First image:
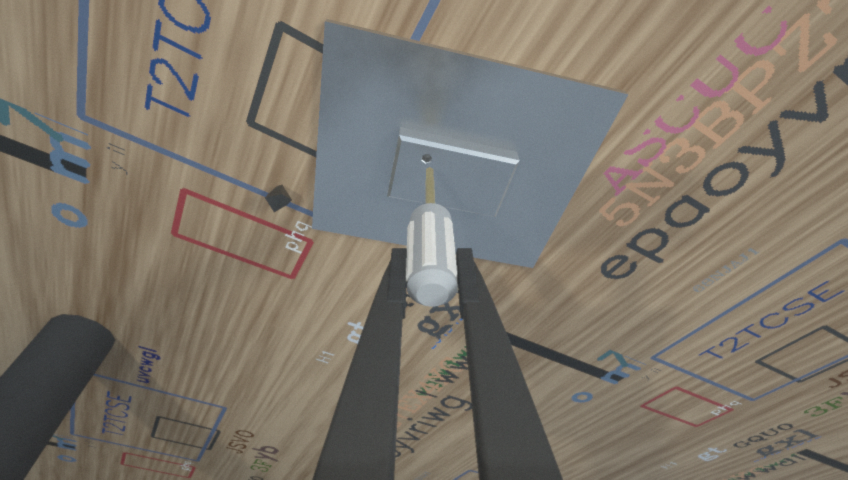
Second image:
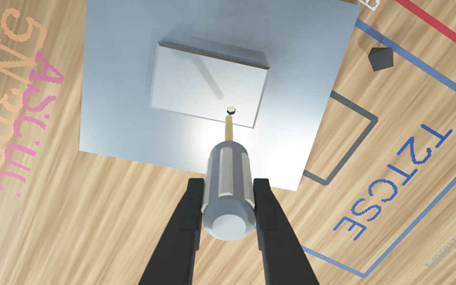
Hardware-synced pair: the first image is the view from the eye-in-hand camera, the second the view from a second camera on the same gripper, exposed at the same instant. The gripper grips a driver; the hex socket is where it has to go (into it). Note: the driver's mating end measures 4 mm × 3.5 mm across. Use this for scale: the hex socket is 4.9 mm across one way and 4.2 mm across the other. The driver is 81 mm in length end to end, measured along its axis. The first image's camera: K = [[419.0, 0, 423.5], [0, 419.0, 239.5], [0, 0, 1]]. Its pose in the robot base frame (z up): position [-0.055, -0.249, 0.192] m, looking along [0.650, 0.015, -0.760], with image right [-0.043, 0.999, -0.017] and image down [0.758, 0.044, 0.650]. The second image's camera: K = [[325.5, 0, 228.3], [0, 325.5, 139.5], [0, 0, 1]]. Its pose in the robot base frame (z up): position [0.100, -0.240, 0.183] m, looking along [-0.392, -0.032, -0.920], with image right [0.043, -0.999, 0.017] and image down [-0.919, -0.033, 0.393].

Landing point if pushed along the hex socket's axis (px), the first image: (429, 158)
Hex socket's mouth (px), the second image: (231, 110)
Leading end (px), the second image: (228, 118)
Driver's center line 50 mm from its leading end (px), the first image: (431, 235)
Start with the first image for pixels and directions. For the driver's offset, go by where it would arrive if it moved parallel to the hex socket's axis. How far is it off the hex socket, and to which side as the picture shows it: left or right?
1.4 mm to the right
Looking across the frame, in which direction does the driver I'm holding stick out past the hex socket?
To the right.
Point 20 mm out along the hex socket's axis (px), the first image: (426, 181)
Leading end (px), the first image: (429, 170)
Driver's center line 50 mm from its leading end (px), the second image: (229, 170)
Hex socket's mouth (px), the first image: (426, 158)
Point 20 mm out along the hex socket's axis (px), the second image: (232, 123)
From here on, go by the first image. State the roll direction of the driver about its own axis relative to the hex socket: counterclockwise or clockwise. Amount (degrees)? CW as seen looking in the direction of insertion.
Hard to tell from this view: probably between 1° clockwise and 31° counterclockwise. A closer look or another angle would help.
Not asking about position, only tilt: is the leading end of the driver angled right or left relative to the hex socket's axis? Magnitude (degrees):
Left, 1°
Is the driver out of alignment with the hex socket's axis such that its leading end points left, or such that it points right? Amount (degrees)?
Left, 1°
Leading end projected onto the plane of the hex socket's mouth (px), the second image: (228, 111)
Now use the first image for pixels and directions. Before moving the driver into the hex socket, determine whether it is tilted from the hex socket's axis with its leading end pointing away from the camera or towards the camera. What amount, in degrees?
Away, 4°
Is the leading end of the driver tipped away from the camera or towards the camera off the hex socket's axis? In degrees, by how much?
Away, 4°
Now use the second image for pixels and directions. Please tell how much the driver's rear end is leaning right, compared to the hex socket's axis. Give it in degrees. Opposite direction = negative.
-1
